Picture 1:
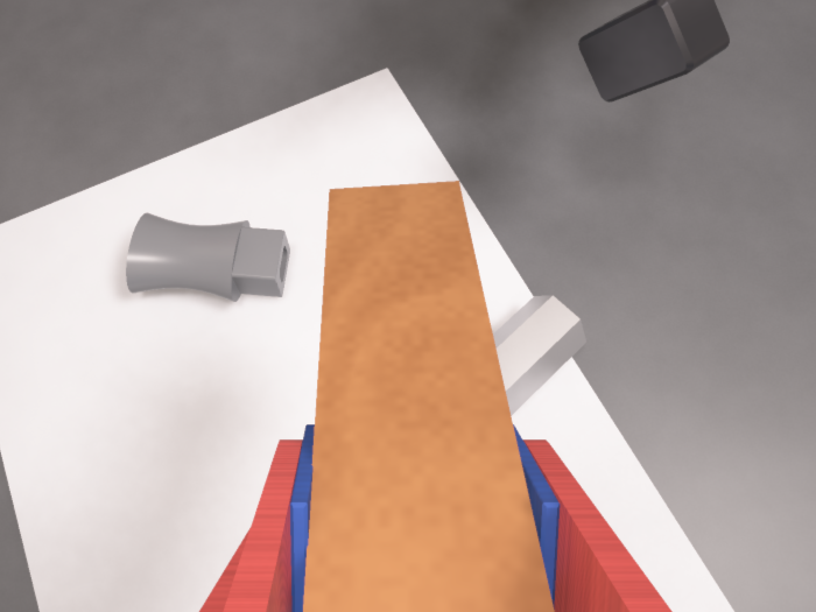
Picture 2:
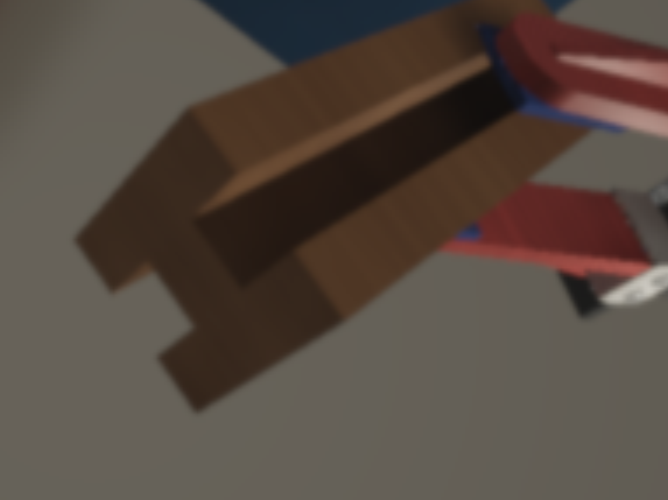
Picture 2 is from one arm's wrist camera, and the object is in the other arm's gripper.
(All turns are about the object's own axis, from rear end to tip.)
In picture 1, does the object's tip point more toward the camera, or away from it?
away
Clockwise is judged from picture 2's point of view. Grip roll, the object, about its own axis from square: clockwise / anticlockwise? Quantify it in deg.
4° clockwise
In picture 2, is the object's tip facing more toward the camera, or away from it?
toward
